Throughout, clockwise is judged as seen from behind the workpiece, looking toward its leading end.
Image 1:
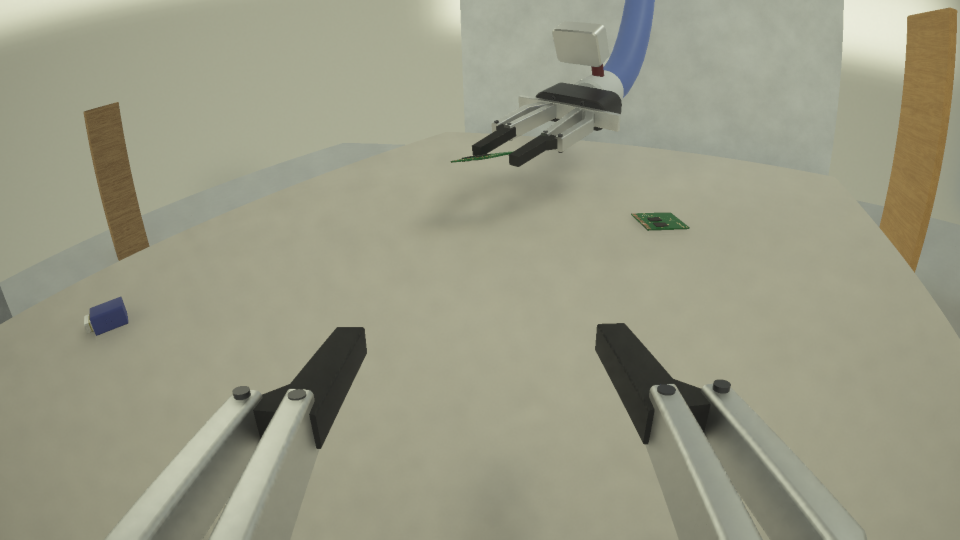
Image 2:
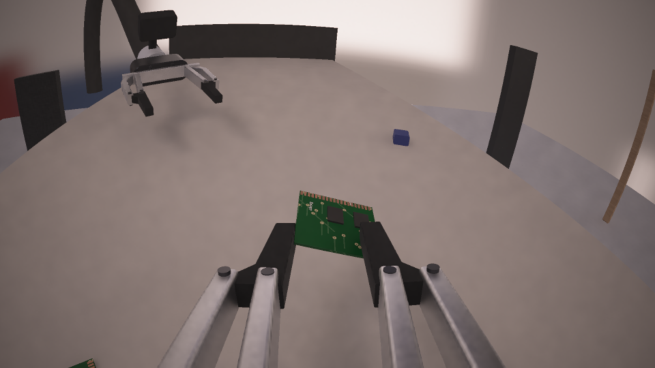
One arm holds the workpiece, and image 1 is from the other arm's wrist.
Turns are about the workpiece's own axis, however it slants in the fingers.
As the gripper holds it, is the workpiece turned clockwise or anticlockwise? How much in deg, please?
17 degrees clockwise

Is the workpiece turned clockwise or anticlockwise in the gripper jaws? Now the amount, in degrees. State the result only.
17 degrees clockwise
